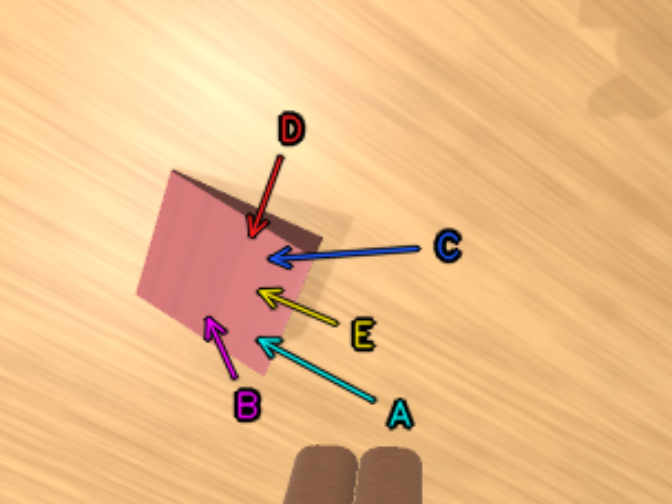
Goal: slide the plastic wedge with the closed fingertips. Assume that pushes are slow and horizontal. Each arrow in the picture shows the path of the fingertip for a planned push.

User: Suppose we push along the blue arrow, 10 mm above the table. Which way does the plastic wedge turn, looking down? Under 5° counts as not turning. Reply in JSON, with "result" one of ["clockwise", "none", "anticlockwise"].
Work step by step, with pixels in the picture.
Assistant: The push goes from (417, 248) to (271, 258).
In the picture, it goes mostly left.
The center of mass is at (242, 280).
The push's line passes above the center of mass.
Pushing left, above the center of mass, turns it counterclockwise.
Answer: {"result": "anticlockwise"}
